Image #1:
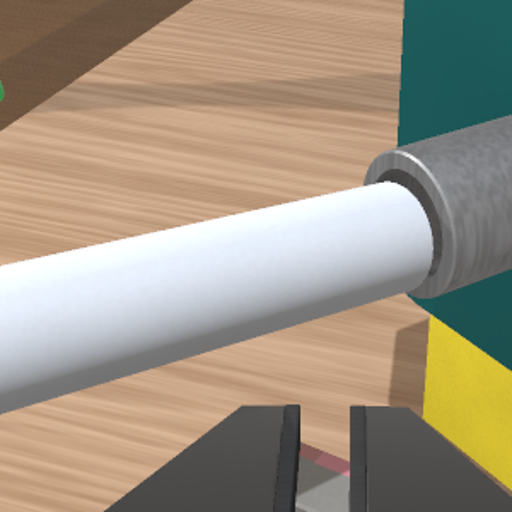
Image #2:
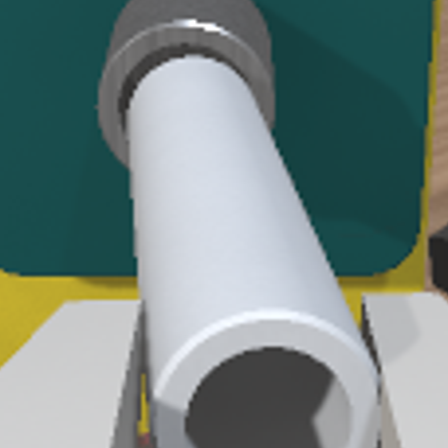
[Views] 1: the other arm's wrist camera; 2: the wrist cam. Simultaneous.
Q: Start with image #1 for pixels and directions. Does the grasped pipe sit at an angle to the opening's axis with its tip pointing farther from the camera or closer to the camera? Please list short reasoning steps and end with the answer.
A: If it were straight, the grasped pipe would be seen about 57° from end-on
It's seen about 49° from end-on
Its back end leans 57 - 49 = 8° closer to the camera, so its tip points farther from the camera
Answer: Farther

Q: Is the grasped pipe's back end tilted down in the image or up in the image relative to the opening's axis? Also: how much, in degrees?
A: Up, 3°

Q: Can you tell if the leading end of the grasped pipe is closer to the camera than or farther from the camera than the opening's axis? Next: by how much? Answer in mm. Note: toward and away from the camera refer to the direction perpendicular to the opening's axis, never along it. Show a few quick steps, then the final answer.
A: Image #1: tip at [393, 237], opening at [405, 226]
Image #2: tip at [192, 121], opening at [186, 109]
Let g be the gap along the axis, d the offset away from image #1's camera, and s the offset downward in image #1
s ≈ 1.1 mm
In image #1 it looks 2.3 mm out along the axis: 0.83 g + 0.56 d = 2.3
In image #2 it looks 1.0 mm across the axis (right is positive): -0.76 d + 0.65 s = 1.0
Solving: g = 3.0 mm, d = -0.4 mm
Answer: Closer, 0.4 mm
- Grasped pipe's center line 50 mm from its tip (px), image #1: [114, 310]
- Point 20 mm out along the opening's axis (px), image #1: [300, 261]
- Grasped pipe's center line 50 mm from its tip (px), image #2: [218, 225]
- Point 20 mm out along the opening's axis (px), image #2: [181, 161]
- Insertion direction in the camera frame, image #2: [0.00, -0.46, 0.89]
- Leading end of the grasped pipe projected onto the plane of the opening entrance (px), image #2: [193, 113]
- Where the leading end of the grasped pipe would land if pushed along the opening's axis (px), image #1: [409, 232]

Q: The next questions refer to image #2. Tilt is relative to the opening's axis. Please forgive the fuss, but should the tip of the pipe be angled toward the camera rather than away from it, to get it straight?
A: Yes

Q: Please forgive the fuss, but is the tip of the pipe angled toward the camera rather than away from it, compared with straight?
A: No

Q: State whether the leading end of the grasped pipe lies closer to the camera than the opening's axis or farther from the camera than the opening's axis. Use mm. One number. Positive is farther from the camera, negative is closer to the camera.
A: 0.6
